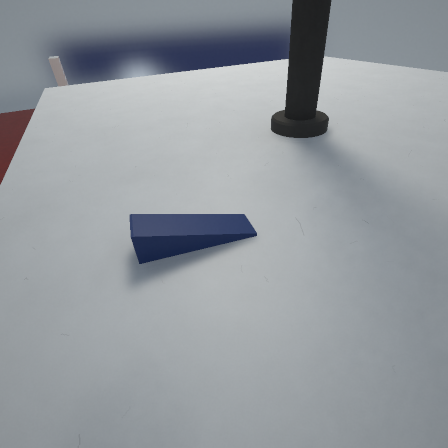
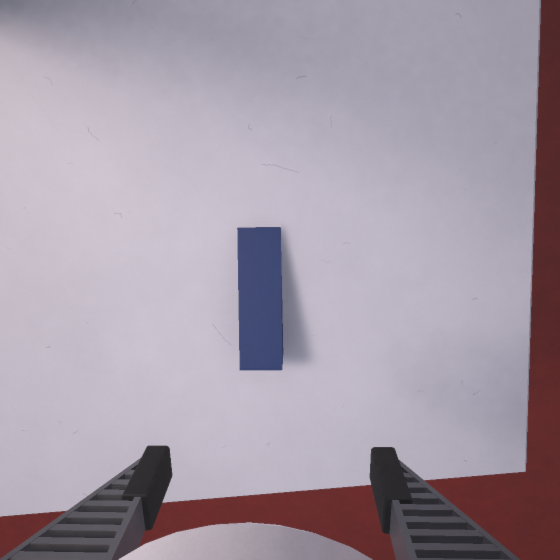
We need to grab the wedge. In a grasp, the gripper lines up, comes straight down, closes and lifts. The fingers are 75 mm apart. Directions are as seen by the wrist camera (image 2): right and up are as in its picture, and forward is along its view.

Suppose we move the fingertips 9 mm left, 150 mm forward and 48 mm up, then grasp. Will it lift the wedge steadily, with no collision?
Yes.

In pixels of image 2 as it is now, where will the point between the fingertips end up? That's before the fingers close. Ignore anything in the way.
(261, 308)

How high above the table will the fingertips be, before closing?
13 mm
